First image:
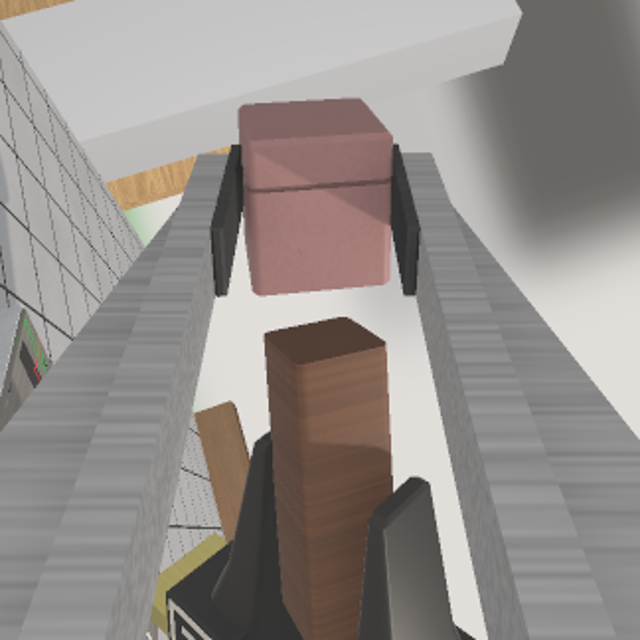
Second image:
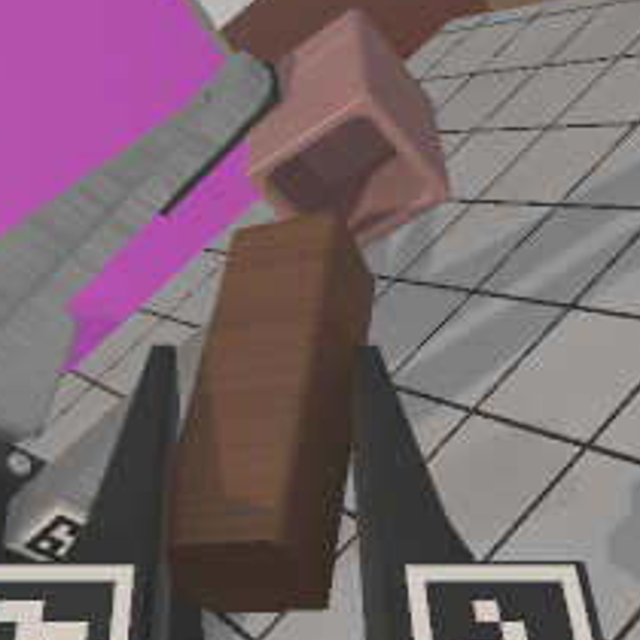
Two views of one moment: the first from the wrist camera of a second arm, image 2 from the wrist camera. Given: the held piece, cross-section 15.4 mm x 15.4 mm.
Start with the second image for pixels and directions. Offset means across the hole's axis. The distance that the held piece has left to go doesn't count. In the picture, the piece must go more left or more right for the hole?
More right
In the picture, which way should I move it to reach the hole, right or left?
right
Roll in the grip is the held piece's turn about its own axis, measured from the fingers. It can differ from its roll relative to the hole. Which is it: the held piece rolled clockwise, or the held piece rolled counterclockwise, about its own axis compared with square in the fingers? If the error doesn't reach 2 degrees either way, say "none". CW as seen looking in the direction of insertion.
counterclockwise
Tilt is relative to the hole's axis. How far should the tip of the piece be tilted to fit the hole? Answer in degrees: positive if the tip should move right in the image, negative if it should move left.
-11°
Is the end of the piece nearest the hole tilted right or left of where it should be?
right
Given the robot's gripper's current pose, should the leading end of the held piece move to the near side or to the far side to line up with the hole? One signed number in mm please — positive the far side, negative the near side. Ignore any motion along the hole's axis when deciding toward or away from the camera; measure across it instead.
-3.9
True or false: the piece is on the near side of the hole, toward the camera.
False
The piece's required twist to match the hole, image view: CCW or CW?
CCW
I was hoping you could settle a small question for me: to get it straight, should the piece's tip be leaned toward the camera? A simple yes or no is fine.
No
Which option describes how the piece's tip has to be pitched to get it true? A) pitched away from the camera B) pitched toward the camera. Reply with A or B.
A
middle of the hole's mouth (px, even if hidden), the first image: (313, 259)
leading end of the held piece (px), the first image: (323, 338)
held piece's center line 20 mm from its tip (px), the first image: (330, 458)
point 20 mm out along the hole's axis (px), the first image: (315, 364)
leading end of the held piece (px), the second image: (305, 260)
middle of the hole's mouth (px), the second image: (348, 187)
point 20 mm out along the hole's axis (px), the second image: (358, 284)
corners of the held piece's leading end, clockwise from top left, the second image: (228, 230), (338, 209), (379, 289), (275, 306)
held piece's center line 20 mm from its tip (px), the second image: (280, 380)
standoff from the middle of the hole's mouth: 10.0 mm
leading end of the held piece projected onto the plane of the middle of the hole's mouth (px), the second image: (302, 214)
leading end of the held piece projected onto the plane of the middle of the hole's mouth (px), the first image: (322, 282)
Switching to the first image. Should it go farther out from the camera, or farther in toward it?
Farther out from the camera, 7.5 mm.
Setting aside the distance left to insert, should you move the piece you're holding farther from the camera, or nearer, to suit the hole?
Farther
